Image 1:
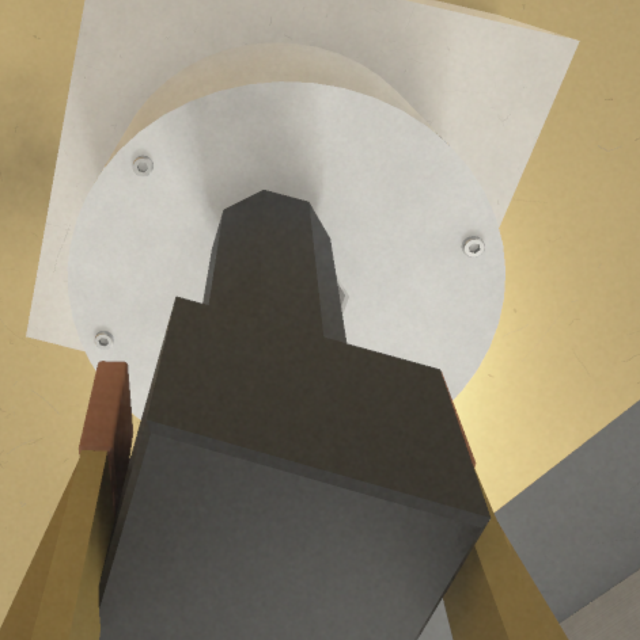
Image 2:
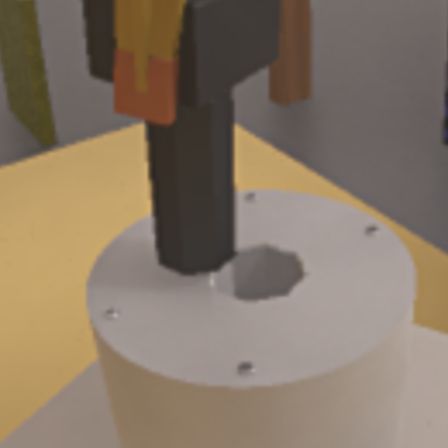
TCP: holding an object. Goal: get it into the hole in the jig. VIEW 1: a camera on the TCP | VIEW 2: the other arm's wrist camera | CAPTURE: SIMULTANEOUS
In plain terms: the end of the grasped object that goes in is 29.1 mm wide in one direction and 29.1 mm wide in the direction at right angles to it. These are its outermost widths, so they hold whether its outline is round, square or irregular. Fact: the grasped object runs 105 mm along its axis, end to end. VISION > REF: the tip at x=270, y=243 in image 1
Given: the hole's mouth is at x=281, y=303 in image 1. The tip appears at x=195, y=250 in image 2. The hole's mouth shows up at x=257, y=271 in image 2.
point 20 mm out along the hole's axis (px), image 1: x=285, y=339
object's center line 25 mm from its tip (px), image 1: x=269, y=291
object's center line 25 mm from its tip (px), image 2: x=192, y=193
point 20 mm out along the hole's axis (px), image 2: x=254, y=225
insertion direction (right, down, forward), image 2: [0.03, 0.87, 0.49]
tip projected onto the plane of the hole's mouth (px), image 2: x=197, y=268
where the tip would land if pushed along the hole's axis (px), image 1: x=269, y=231
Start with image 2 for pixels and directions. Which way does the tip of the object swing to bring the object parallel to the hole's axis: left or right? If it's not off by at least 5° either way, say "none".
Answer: none
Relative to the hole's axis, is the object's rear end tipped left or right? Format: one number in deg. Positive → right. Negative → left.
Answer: +2.2
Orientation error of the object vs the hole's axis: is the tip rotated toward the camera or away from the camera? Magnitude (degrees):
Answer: 3.3° away
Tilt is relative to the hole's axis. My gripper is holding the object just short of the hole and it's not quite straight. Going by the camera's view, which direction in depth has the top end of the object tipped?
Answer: Toward the camera
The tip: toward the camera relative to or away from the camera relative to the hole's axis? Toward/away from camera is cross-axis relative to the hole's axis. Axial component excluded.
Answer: away
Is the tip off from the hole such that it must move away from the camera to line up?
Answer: no
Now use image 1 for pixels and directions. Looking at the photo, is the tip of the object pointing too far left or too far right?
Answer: It's pointing too far right.
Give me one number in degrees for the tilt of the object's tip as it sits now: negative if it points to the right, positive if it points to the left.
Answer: -2.5°
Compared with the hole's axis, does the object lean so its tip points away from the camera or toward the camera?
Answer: toward
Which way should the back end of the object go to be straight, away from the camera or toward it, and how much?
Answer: Toward the camera, 3.1 degrees.
